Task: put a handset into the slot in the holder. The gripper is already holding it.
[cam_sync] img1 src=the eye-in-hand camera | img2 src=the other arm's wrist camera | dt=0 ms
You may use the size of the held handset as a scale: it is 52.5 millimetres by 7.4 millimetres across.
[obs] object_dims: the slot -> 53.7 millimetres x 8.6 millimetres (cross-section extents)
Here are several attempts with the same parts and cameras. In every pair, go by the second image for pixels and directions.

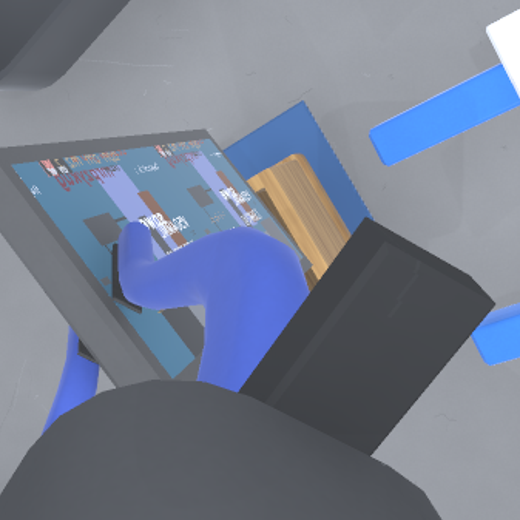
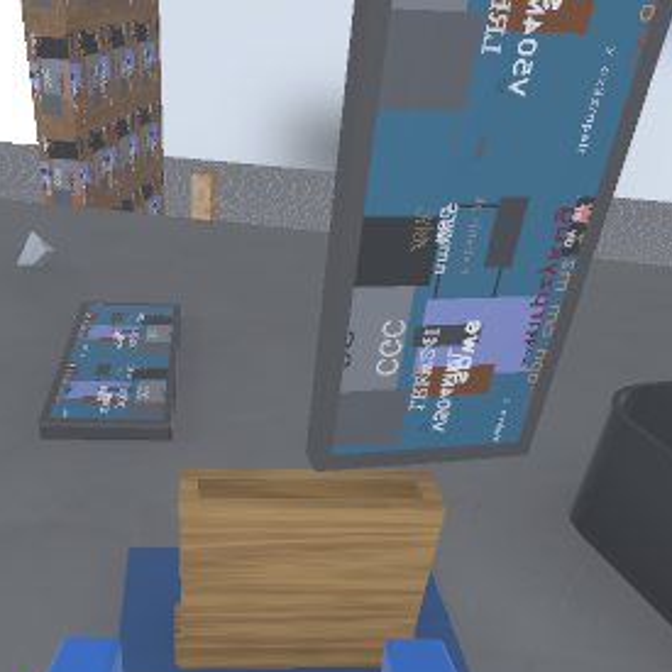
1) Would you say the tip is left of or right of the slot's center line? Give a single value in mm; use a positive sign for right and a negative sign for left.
23.7

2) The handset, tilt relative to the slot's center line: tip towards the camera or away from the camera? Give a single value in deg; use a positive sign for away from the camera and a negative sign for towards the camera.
0.4

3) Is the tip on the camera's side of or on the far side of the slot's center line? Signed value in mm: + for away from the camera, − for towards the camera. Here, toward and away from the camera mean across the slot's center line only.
6.3

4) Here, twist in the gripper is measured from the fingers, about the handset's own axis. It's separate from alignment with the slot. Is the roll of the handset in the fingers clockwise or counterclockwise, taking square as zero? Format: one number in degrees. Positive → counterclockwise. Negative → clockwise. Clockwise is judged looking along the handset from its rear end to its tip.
-17.6

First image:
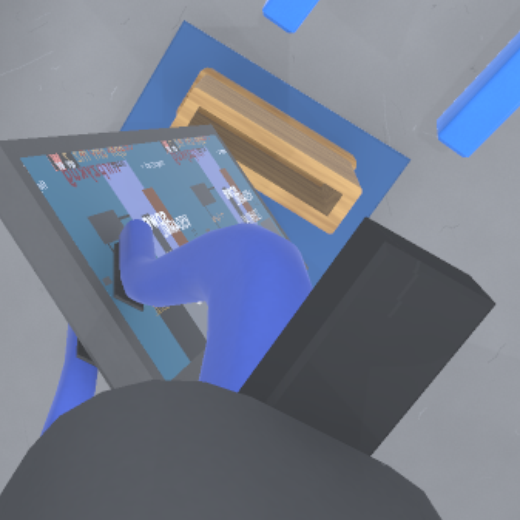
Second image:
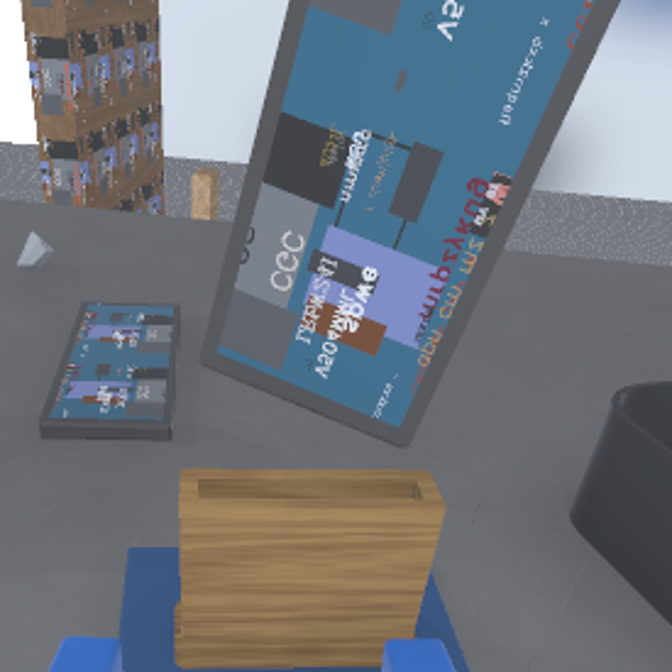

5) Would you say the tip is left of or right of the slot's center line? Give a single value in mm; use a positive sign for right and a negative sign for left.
-3.6

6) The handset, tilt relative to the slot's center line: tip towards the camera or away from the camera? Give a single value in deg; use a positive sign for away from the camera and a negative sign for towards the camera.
-2.3

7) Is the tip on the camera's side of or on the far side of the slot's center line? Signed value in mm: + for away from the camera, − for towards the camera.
9.2

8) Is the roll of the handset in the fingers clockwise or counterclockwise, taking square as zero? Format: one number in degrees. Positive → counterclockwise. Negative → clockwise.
-21.8

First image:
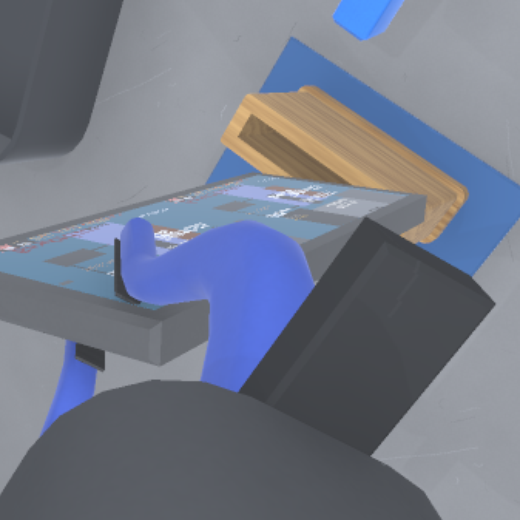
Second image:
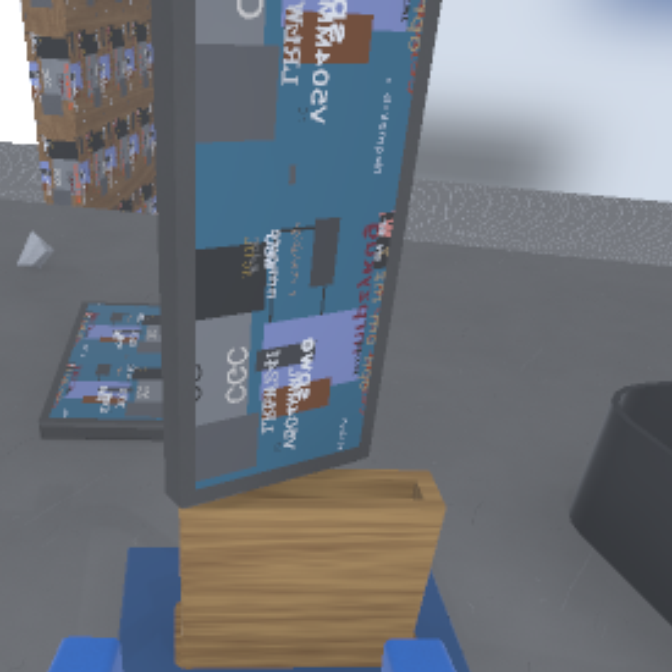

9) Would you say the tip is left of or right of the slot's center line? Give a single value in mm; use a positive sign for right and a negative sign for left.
-9.4

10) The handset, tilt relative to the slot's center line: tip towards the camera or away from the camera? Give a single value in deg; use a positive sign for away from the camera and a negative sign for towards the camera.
-2.4

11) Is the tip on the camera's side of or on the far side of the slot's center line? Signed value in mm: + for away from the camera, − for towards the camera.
-1.2

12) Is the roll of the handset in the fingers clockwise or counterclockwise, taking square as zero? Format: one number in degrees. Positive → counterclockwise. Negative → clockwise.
27.2

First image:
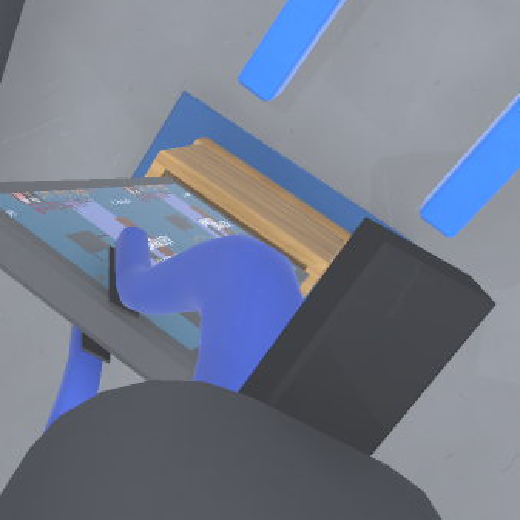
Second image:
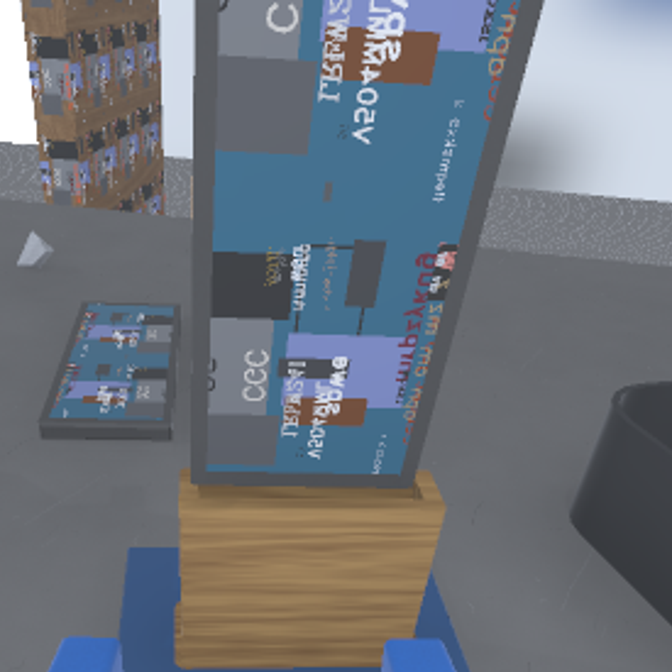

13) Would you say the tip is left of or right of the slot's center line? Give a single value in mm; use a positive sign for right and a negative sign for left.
-2.6

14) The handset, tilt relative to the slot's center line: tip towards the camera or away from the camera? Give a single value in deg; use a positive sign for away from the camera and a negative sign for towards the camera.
4.2

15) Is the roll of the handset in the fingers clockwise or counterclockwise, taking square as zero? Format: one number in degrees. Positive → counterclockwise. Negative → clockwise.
0.0
